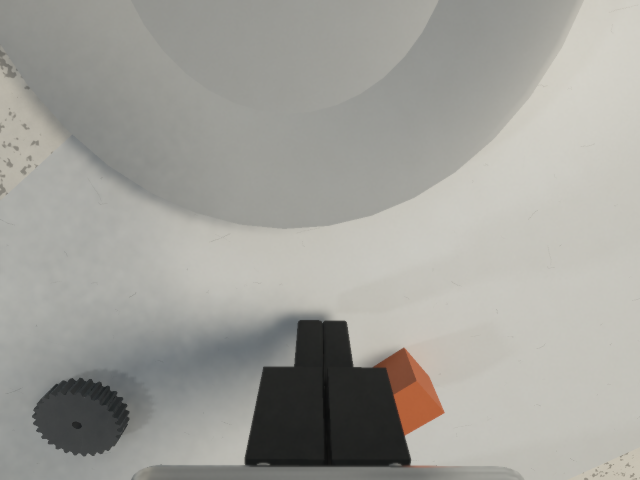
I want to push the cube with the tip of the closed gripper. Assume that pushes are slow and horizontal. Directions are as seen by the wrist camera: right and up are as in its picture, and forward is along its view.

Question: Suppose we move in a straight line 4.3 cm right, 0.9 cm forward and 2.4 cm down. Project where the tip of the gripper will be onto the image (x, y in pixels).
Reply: (404, 370)

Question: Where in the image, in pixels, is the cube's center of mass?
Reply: (403, 390)

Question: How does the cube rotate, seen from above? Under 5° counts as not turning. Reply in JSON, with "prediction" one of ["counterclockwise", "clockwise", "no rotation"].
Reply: {"prediction": "clockwise"}
